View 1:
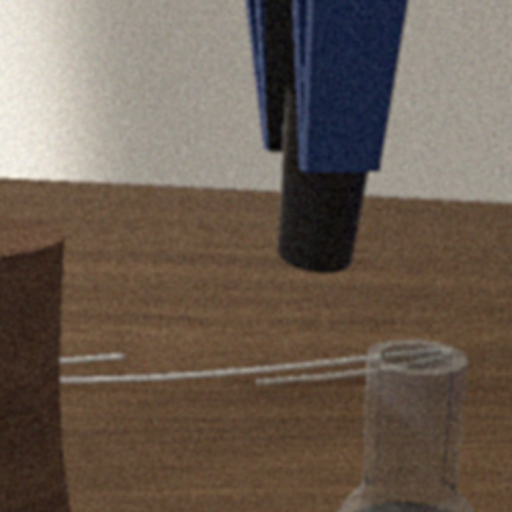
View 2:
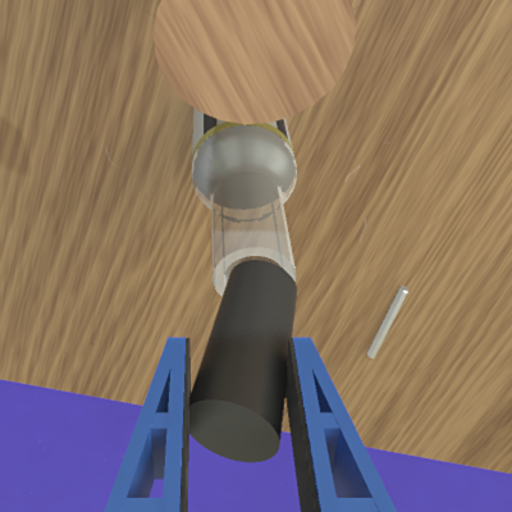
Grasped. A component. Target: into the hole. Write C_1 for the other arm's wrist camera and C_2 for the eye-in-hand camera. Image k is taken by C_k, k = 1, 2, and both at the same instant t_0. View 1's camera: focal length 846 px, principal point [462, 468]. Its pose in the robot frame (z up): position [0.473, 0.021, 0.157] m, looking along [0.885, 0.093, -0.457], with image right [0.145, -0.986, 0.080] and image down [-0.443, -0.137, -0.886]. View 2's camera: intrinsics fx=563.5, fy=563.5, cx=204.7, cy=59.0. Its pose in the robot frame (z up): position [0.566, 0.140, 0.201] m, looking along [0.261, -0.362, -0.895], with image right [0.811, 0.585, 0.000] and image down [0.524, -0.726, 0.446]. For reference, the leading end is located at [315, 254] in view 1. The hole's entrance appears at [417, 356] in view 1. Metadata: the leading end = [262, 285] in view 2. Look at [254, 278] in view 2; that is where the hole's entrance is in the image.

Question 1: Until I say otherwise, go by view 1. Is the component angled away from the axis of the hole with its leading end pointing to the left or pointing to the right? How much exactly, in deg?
left, 7°

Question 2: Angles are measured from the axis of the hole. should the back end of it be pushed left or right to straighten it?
left

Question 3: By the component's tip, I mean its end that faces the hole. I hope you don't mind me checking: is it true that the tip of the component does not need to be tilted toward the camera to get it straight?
No

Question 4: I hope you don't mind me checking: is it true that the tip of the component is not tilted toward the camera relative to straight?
Yes

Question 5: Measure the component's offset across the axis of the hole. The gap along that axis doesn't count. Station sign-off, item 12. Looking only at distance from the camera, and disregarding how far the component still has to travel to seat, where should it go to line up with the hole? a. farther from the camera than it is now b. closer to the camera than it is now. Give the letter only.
a

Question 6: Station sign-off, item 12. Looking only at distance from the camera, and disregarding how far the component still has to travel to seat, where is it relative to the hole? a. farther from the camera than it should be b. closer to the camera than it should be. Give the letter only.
b

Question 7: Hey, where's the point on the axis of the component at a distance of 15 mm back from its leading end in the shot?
[324, 179]

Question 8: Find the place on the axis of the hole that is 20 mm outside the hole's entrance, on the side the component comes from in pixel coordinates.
[422, 265]

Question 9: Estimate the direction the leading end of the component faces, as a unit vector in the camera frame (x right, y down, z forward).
[-0.22, 0.74, 0.63]

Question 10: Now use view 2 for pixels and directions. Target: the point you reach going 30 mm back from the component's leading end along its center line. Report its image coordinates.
[230, 431]

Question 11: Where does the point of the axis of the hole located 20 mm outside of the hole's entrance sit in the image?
[261, 346]

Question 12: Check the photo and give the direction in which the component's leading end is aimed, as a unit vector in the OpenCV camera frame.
[0.26, -0.45, 0.85]

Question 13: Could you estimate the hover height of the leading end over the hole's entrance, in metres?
0.0233 m

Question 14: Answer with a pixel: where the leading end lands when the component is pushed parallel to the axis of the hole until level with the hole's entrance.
[254, 209]

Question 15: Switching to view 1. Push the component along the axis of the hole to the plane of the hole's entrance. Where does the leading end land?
[315, 368]

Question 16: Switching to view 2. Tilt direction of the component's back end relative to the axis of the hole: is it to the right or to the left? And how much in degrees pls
left, 15°

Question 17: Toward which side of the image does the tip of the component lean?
Right

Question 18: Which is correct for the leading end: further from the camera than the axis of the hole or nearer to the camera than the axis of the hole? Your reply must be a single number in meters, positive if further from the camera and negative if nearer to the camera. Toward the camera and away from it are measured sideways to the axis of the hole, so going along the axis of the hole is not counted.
-0.0235

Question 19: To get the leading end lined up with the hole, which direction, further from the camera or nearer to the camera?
further
